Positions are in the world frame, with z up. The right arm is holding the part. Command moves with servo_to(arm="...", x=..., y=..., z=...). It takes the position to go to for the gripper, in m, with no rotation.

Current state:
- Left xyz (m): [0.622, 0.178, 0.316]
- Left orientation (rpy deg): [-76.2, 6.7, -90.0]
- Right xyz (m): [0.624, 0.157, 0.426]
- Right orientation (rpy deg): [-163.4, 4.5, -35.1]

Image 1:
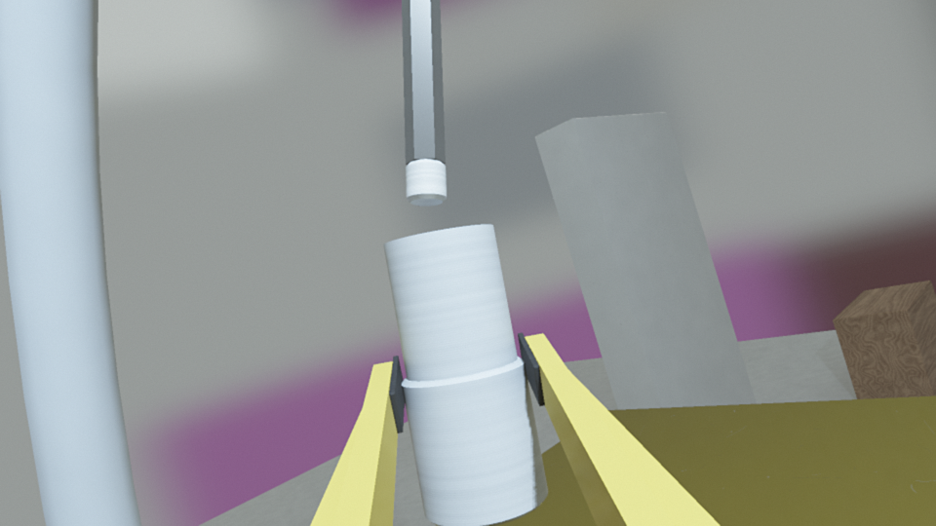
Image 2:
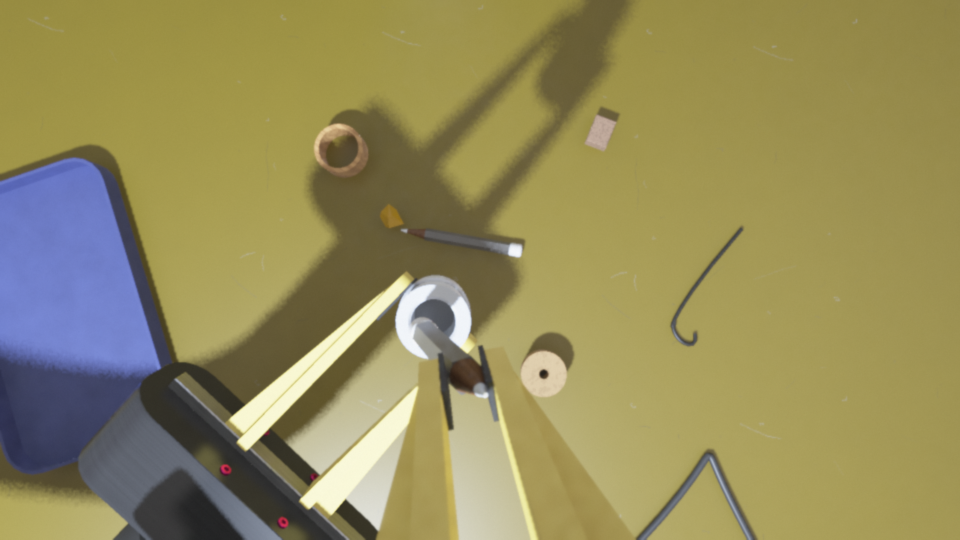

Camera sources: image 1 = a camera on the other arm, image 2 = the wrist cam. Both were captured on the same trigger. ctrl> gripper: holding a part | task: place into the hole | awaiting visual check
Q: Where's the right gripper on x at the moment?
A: 0.624
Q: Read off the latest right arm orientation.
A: [-163.4, 4.5, -35.1]
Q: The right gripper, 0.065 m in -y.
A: servo_to(arm="right", x=0.624, y=0.092, z=0.426)
